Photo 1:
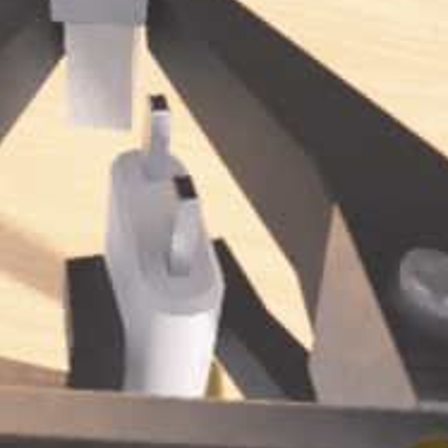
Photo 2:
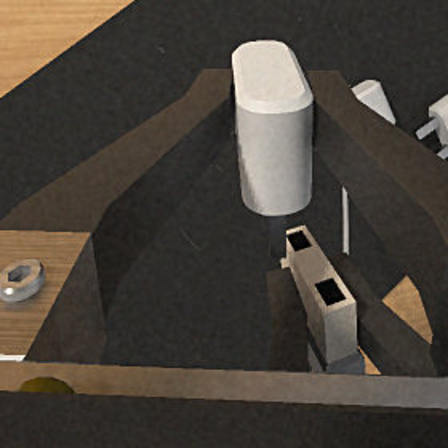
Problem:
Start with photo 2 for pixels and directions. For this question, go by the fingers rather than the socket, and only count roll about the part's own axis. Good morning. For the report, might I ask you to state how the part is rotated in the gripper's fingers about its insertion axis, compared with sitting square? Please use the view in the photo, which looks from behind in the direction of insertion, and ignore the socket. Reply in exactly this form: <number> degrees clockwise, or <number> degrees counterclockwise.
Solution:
7.2 degrees counterclockwise

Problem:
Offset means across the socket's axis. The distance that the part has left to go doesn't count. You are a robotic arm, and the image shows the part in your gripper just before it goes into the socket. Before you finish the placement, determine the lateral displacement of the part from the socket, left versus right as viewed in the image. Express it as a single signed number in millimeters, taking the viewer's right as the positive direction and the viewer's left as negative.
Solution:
-11 mm

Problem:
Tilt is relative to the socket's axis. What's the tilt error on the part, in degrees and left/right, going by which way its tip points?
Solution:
3.8° left

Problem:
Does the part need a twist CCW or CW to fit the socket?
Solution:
It needs a 13.6° twist CCW.

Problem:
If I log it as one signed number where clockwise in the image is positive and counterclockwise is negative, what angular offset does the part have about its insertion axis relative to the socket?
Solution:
13.6°

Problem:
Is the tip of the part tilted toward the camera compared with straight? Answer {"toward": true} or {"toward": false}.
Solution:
{"toward": false}

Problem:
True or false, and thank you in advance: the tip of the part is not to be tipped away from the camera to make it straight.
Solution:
True

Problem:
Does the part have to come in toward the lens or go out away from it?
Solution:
out
